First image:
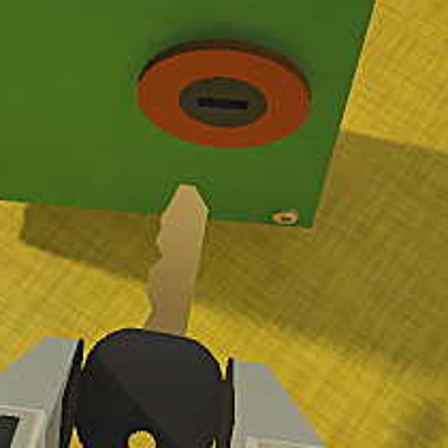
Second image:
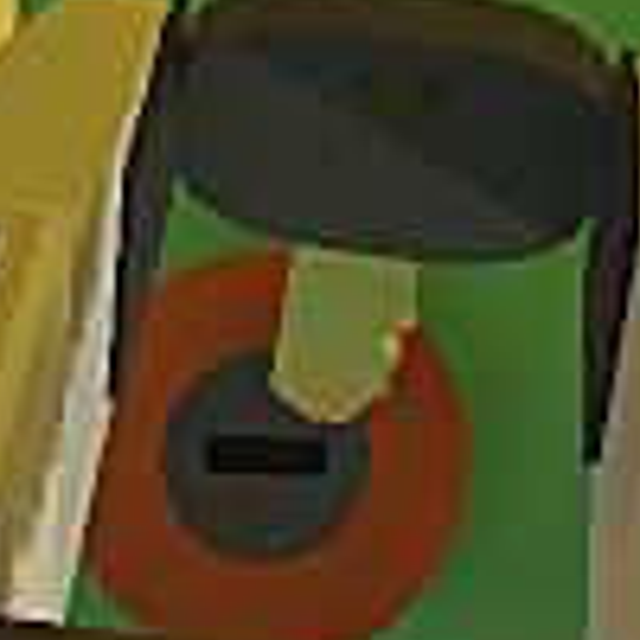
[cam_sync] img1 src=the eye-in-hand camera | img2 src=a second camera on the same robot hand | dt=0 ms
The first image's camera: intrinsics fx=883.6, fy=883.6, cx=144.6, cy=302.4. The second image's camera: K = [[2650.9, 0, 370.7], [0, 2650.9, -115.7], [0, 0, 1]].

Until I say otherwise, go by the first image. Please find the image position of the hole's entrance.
(222, 103)
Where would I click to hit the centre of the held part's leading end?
(187, 186)
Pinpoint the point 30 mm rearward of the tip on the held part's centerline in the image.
(151, 389)
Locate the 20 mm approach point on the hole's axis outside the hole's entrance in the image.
(209, 226)
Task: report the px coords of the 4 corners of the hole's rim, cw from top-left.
(197, 96), (248, 100), (247, 109), (197, 105)
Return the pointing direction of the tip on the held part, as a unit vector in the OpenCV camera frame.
[0.17, -0.98, -0.01]
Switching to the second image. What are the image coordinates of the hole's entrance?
(265, 455)
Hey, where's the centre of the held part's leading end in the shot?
(329, 404)
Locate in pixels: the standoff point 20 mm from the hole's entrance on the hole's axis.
(257, 434)
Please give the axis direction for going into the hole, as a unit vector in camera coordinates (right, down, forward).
[-0.02, 0.26, 0.96]
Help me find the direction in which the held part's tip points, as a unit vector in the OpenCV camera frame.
[-0.11, 0.58, 0.81]
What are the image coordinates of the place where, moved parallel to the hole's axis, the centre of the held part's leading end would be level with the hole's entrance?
(329, 420)
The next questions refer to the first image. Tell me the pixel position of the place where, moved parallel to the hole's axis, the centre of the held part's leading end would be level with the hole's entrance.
(196, 110)
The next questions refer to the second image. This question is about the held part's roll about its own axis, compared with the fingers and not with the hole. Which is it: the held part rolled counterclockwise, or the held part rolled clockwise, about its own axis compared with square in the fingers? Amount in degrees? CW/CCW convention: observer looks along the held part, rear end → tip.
0 deg
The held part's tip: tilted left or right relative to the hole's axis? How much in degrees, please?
left, 5 deg
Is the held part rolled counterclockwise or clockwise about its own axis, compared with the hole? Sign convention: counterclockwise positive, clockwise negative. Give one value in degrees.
-5
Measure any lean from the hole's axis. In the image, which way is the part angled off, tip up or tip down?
Tip down
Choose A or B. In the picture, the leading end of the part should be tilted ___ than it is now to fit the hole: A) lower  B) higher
B
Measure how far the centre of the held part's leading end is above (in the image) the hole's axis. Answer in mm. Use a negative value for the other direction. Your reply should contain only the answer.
2.2
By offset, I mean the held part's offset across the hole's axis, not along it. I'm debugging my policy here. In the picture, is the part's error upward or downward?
Upward
